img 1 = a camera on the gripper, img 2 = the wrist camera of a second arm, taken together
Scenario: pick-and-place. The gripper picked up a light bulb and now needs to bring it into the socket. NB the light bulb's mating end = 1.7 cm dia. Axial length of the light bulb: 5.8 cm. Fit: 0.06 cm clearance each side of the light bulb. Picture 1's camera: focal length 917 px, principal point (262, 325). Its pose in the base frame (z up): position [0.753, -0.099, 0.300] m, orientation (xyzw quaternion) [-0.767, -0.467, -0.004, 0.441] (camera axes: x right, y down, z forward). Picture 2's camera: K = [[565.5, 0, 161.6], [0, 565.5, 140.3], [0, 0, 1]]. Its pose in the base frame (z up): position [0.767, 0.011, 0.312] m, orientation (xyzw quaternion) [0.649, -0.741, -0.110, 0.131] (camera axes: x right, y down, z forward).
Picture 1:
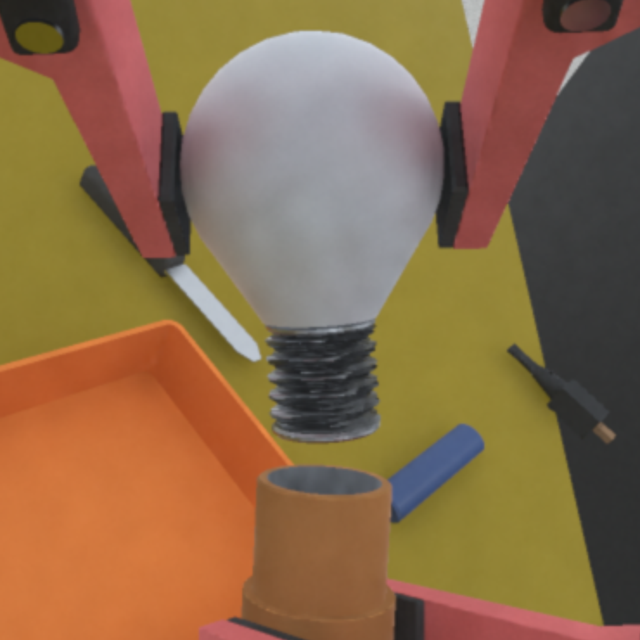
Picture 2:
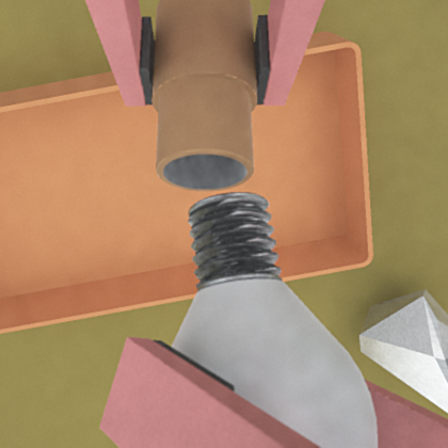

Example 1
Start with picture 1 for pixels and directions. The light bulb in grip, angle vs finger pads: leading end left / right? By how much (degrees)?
Right, 1.9 degrees
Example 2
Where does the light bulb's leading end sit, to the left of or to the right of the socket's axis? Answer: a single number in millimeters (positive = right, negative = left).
-0.2
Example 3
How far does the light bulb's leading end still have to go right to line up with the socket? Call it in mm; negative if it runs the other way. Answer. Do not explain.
0.2
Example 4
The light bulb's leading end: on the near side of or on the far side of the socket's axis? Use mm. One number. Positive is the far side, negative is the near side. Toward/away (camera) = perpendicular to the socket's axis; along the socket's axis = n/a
-5.9
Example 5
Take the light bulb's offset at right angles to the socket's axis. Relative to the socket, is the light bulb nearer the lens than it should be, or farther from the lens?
Nearer
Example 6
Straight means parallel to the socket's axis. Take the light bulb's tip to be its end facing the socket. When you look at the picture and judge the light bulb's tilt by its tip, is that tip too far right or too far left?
The tip is too far right.
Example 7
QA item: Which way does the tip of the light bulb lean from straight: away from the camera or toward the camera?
The tip leans 4.2° away from the camera.
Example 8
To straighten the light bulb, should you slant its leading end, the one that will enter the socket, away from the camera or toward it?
toward
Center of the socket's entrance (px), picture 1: (324, 479)
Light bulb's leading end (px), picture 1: (325, 429)
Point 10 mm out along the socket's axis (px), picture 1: (327, 417)
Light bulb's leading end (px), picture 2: (227, 206)
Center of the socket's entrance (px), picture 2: (204, 172)
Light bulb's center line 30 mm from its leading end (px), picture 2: (251, 362)
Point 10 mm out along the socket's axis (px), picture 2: (204, 216)
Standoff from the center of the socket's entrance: 9.2 mm
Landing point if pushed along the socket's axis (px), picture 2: (226, 165)
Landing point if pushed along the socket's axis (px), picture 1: (322, 489)
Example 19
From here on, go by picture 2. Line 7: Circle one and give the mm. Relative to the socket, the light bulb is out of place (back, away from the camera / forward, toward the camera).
Forward, toward the camera, 3.6 mm
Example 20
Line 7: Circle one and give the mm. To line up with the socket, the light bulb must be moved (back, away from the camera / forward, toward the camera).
Back, away from the camera, 3.6 mm
